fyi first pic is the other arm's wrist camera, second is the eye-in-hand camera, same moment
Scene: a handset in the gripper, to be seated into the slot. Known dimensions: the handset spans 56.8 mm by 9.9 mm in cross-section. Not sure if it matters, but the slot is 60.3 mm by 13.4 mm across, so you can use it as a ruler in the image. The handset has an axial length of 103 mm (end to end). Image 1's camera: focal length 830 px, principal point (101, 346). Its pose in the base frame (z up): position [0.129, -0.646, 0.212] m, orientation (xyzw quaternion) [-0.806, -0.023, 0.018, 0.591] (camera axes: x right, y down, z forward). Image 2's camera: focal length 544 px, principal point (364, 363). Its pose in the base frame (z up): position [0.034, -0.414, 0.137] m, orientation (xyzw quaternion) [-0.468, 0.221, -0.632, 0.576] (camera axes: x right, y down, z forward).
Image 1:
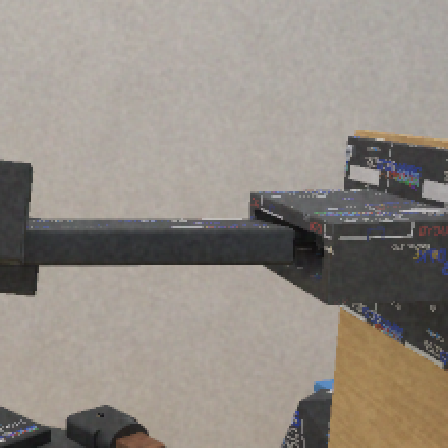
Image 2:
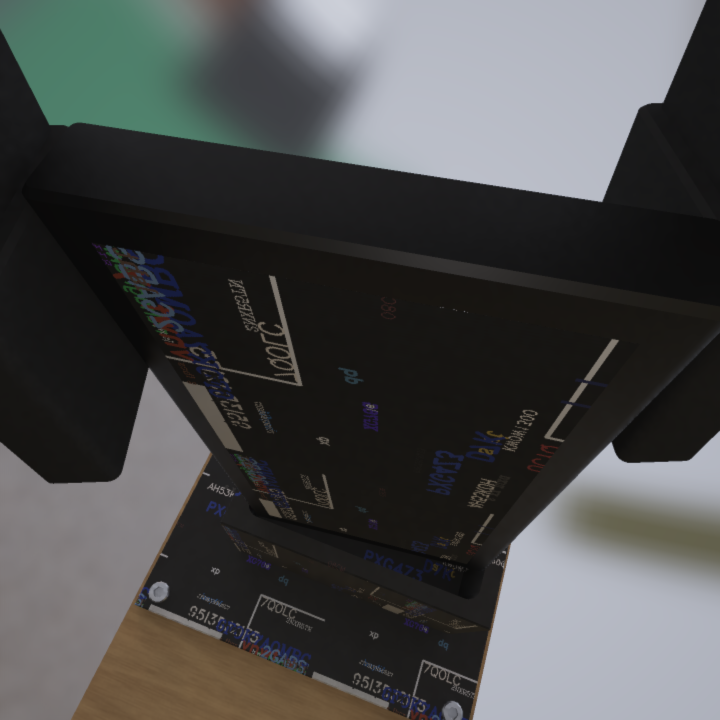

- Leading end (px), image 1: (272, 239)
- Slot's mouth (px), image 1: (283, 242)
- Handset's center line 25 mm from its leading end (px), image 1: (190, 239)
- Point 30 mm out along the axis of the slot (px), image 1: (188, 245)
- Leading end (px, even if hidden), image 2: (370, 523)
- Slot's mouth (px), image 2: (367, 530)
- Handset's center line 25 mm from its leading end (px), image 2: (369, 492)
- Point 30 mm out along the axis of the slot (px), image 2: (382, 501)
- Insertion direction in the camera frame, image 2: [-0.09, 0.46, 0.88]
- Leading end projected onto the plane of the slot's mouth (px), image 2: (369, 526)
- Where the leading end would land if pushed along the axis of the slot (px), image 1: (283, 238)
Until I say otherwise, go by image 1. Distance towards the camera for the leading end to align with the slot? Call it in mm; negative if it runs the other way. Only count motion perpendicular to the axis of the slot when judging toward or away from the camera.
-0.2
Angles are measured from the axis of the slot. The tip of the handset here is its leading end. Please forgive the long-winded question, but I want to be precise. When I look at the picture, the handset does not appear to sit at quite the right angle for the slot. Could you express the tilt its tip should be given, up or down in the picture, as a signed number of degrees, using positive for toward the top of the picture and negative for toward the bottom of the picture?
+2°
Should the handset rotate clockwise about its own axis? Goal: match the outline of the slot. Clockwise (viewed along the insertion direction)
Yes
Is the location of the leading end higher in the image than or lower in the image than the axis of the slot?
Higher
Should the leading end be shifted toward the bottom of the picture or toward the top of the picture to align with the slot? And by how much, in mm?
1.0 mm down
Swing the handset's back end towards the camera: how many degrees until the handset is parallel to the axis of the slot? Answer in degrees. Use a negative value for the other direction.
7
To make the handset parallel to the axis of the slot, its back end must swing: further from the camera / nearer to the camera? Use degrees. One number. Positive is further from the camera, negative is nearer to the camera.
-7
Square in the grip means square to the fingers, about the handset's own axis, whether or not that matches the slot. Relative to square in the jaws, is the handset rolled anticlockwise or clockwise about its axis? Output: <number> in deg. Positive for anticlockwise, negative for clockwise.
-16
